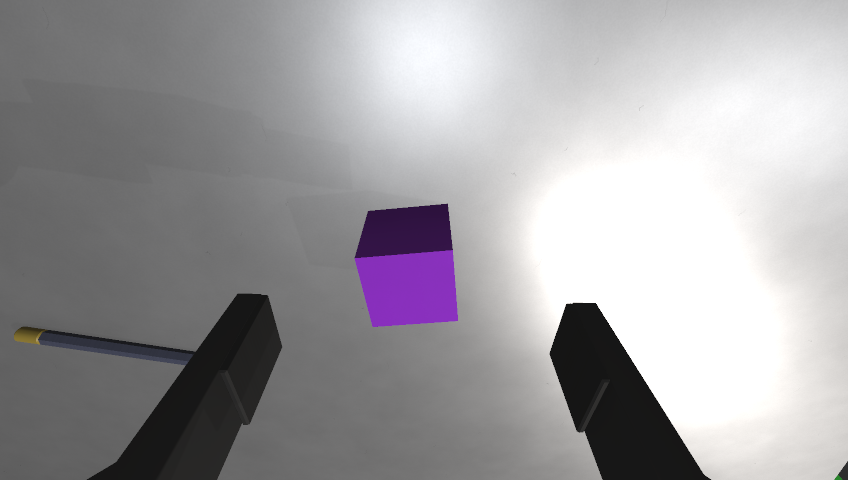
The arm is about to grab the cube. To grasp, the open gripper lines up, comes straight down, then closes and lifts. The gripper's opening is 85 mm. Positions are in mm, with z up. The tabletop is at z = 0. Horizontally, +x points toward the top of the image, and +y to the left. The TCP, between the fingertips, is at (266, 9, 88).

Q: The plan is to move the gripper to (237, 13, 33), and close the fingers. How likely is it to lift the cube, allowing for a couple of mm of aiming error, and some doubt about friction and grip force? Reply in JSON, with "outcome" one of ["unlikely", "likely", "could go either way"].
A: {"outcome": "likely"}

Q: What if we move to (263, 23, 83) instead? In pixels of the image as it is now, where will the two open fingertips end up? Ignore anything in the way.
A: (241, 313) and (506, 320)

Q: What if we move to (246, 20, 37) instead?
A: (303, 269) and (490, 274)

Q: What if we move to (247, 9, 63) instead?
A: (309, 307) and (527, 313)

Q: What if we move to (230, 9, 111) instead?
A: (276, 460) and (555, 466)

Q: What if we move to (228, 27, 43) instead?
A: (291, 306) and (473, 311)

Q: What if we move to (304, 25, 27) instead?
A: (269, 133) and (488, 140)

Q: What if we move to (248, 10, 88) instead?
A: (284, 360) and (541, 366)

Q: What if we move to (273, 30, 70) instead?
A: (229, 266) and (483, 273)
